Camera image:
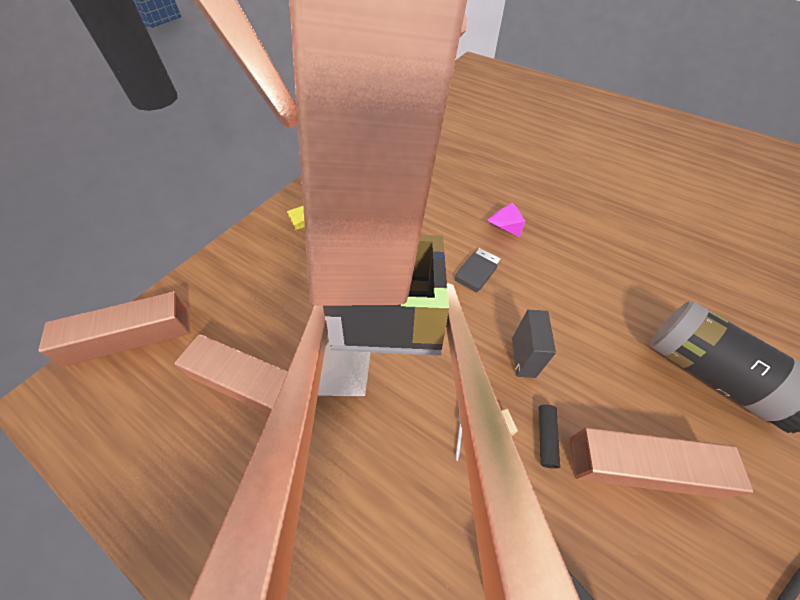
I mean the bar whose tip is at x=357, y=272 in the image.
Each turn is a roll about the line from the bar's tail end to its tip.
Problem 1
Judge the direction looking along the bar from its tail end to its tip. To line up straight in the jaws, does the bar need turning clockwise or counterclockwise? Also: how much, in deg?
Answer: 25 degrees counterclockwise
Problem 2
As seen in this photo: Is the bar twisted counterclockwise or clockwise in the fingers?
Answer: Clockwise
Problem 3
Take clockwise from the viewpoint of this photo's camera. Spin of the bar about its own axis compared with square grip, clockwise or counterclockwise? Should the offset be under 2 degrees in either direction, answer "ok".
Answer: Clockwise
